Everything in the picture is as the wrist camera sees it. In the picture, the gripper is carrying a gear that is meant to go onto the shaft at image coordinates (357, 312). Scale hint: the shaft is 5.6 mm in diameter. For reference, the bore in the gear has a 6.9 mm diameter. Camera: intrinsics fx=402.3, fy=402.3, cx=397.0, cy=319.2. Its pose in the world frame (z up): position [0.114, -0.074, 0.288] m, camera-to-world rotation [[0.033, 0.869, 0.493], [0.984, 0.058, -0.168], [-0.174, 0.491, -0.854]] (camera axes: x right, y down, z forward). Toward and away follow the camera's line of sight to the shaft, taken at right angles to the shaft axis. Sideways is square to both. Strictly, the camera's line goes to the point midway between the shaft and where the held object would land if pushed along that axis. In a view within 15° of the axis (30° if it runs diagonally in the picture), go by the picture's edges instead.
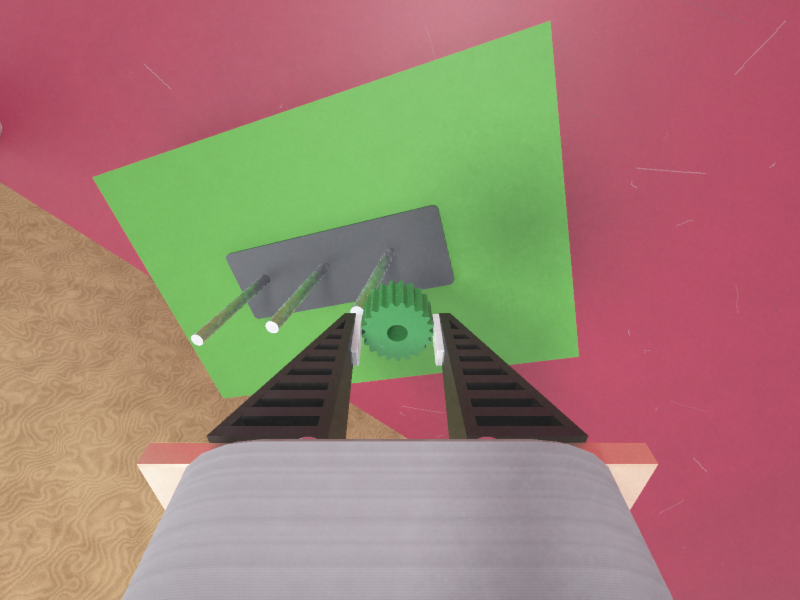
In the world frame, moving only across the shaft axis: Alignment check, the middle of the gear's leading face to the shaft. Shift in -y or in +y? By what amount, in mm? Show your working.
Move right ≈ -13.1 mm, along [0.42, 0.91, 0.00]
Move away from the camera ≈ 12.9 mm, along [0.91, -0.42, 0.00]
y: -13.1 × 0.91 + 12.9 × -0.42 = -17.3 mm
Answer: 17.3 mm -y
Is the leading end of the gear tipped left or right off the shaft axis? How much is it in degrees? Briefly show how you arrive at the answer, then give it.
Leading end at (397, 309)
10 mm back along its center line: (397, 326)
If it were straight, that would be at (392, 323)
The difference has a component of 5.8 px right
At about 2.94 px/mm, that's 5.8 / 2.94 = 2.0 mm
Its rear end leans asin(2.0 / 10) = 12° that way, so its leading end points left
Answer: 12 deg left
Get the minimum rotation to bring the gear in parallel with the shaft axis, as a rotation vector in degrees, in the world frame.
[10, -6, 0]
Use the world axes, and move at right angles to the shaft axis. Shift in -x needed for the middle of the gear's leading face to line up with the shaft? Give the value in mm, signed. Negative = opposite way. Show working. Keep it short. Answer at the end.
Move right ≈ -13.1 mm, along [0.42, 0.91, 0.00]
Move away from the camera ≈ 12.9 mm, along [0.91, -0.42, 0.00]
x: -13.1 × 0.42 + 12.9 × 0.91 = 6.2 mm
Answer: -6.2
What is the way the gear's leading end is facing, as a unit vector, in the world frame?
[-0.10, -0.17, -0.98]
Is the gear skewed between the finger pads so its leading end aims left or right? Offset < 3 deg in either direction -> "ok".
ok
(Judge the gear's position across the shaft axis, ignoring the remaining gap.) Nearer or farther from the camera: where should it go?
farther
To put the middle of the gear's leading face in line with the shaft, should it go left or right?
Left
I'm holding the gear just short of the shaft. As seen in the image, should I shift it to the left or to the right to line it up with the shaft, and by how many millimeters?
To the left, 13.1 mm
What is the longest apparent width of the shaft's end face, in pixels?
14
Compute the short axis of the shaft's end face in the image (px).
12
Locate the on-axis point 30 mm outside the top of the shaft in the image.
(333, 356)
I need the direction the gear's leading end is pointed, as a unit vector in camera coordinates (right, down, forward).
[0.00, -0.58, 0.82]
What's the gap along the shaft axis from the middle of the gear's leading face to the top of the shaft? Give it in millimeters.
7.0 mm
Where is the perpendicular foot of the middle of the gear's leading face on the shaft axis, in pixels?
(352, 321)
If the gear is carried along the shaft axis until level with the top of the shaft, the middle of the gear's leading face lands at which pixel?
(400, 300)
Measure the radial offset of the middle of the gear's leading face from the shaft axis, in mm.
18.3
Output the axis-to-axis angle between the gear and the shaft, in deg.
11
